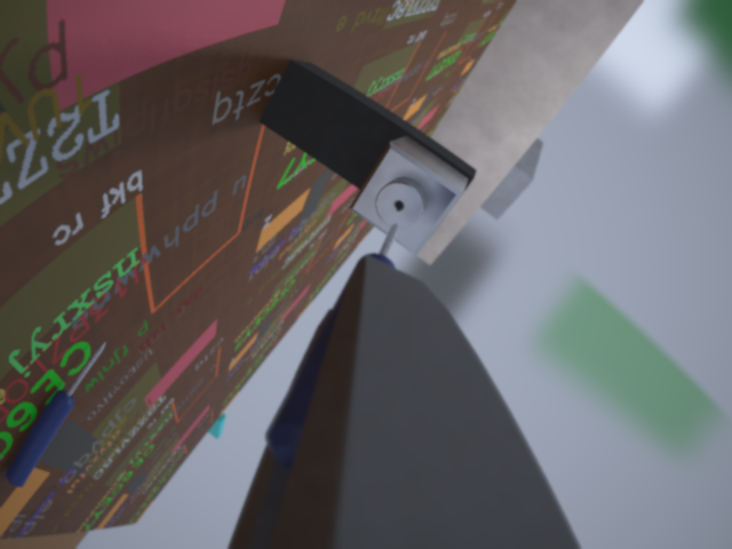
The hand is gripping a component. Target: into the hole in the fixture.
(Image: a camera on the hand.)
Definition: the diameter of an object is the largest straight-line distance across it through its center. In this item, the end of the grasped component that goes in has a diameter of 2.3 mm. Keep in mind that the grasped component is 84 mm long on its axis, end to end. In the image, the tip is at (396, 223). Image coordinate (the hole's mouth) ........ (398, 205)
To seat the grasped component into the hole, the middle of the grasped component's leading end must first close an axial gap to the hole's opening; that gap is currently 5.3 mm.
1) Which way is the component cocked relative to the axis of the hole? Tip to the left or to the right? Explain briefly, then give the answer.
Tip at (396, 223)
20 mm back along its center line: (384, 251)
If it were straight, that would be at (377, 246)
The difference has a component of 6.8 px to the right
At about 3.83 px/mm, that's 6.8 / 3.83 = 1.8 mm
Its back end leans asin(1.8 / 20) = 5° that way, so its tip points to the left
So: left

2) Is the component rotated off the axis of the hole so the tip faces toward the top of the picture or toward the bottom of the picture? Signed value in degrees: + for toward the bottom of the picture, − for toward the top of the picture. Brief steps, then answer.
Tip at (396, 223)
20 mm back along its center line: (384, 251)
If it were straight, that would be at (377, 246)
The difference has a component of 4.8 px toward the bottom of the picture
At about 3.7 px/mm, that's 4.8 / 3.7 = 1.3 mm
Its back end leans asin(1.3 / 20) = 4° that way, so its tip points toward the top of the picture
So: -4

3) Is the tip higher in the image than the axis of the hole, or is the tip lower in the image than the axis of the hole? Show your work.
Tip at (396, 223), hole at (398, 205)
Gap along the axis ≈ 5.3 mm
Pushed straight in, it lands at (400, 219)
Its miss has a component of 13.1 px toward the bottom of the picture
Scale that way ≈ 3.12 px/mm
Offset = 13.1 / 3.12 = 4.2 mm
So: lower
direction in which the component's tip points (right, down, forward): [0.21, -0.45, 0.87]
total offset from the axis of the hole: 4.3 mm
